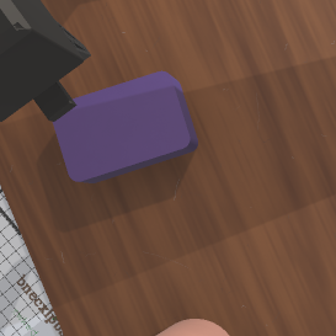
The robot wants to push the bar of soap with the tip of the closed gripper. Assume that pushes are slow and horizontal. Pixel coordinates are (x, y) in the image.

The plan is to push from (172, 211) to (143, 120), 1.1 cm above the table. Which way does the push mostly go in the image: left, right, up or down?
up

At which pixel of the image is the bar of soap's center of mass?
(126, 128)

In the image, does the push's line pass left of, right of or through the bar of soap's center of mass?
Right of it

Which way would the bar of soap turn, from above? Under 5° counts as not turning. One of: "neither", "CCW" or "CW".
CCW
